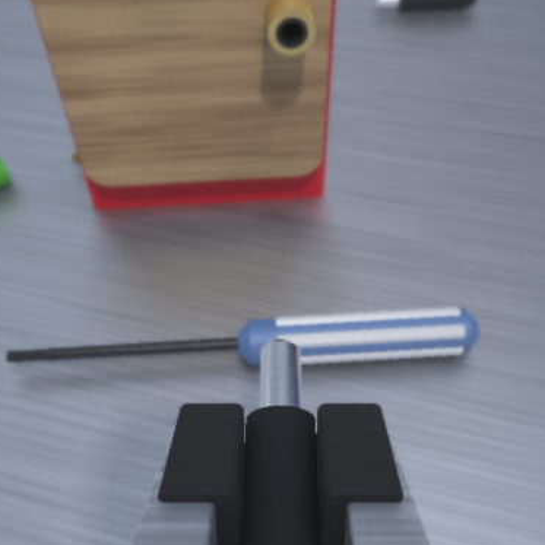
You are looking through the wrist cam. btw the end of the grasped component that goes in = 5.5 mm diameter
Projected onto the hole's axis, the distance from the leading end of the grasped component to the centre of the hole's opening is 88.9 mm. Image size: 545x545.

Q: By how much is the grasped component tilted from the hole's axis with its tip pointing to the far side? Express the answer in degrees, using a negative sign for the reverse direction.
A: -4
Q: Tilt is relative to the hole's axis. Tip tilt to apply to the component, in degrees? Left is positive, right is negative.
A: +5°
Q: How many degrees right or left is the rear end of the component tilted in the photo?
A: 5° left.
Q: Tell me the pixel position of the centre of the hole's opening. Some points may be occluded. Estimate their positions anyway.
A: [291, 33]
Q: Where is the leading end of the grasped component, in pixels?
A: [280, 345]
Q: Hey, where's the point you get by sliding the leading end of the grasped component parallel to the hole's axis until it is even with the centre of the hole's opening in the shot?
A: [250, 36]
